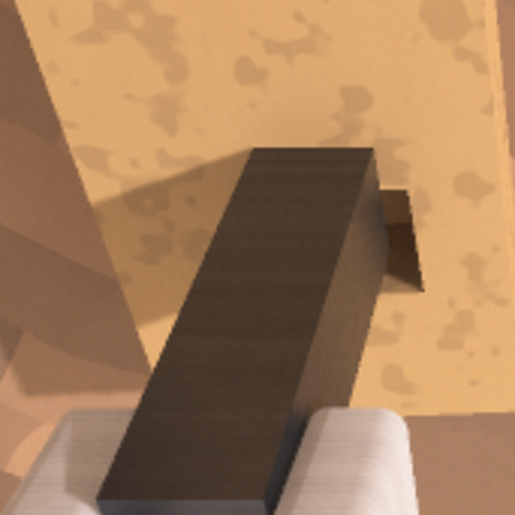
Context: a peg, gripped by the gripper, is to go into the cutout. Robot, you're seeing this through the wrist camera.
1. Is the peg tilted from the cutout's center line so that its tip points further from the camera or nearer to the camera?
Further

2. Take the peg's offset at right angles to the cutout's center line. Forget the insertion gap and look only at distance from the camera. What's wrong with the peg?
Too close to the camera.

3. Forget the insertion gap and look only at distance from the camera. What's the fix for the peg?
Move it away from the camera.

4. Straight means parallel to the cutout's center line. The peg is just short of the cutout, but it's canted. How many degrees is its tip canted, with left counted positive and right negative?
-5.5°

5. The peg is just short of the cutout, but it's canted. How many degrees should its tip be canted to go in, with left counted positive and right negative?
+5.5°

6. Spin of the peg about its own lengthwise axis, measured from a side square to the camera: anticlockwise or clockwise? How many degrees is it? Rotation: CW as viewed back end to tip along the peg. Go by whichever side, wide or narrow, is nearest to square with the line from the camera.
25.6 deg anticlockwise

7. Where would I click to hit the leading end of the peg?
(323, 201)

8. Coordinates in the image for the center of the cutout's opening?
(351, 245)

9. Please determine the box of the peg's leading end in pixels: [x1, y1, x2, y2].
[252, 147, 389, 252]

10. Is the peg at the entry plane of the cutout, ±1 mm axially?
Yes

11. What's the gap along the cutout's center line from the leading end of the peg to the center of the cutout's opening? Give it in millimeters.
0.9 mm

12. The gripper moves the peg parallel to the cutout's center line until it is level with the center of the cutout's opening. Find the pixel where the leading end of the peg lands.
(324, 193)

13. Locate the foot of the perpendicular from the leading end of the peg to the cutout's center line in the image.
(350, 252)
